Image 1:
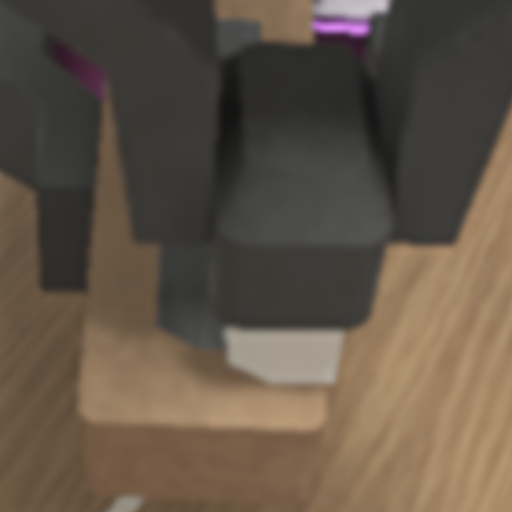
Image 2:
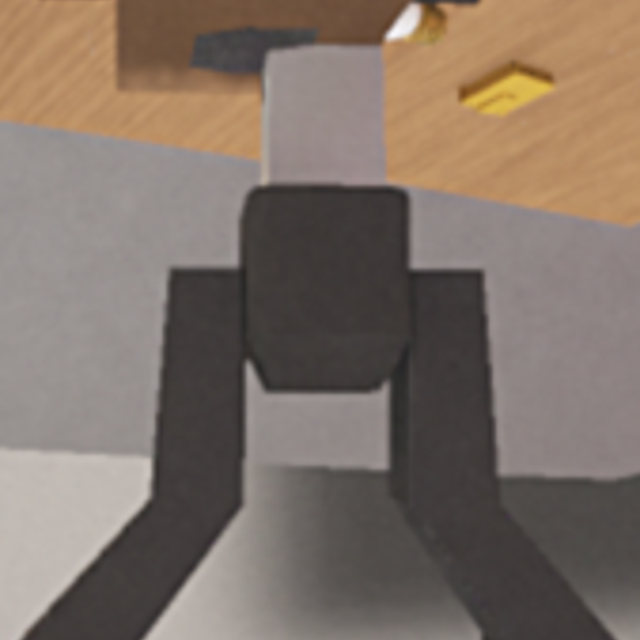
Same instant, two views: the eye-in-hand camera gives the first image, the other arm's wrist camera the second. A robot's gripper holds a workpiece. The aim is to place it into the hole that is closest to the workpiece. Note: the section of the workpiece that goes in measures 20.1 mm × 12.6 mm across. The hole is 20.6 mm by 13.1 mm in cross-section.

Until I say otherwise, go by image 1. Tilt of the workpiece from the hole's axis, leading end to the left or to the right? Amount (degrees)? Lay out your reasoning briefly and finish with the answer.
Leading end at (277, 315)
30 mm back along its center line: (296, 155)
If it were straight, that would be at (298, 154)
The difference has a component of 2.0 px to the left
At about 9.54 px/mm, that's 2.0 / 9.54 = 0.2 mm
Its tail end leans asin(0.2 / 30) = 0° that way
Final answer: 0 degrees
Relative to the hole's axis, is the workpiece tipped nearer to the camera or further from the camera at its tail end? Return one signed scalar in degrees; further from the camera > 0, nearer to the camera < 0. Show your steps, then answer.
If it were straight, the workpiece would be seen about 35° from end-on
It's seen about 35° from end-on
Its tail end leans 35 - 35 = 0°
Final answer: 0
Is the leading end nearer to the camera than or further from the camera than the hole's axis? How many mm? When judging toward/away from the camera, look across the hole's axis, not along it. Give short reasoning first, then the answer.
Image 1: leading end at (277, 315), hole at (209, 281)
Image 2: leading end at (317, 66), hole at (250, 52)
Let g be the gap along the axis, d the offset away from image 1's camera, and s the offset to the right in image 1
s ≈ 8.7 mm
In image 1 it looks -3.7 mm out along the axis: 0.59 g + 0.81 d - 0.04 s = -3.7
In image 2 it looks 1.7 mm out along the axis: 0.97 g - 0.25 d + 0.04 s = 1.7
Solving: g = 0.3 mm, d = -4.3 mm
Final answer: 4.3 mm nearer
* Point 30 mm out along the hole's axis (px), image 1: (218, 118)
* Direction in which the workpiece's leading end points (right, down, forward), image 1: [0.02, 0.41, 0.91]
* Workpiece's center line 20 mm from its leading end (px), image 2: (319, 235)
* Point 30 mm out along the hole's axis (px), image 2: (253, 317)
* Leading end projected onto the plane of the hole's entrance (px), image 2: (317, 64)
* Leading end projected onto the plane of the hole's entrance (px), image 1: (277, 316)
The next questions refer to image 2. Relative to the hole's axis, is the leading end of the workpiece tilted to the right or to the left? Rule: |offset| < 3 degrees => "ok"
ok
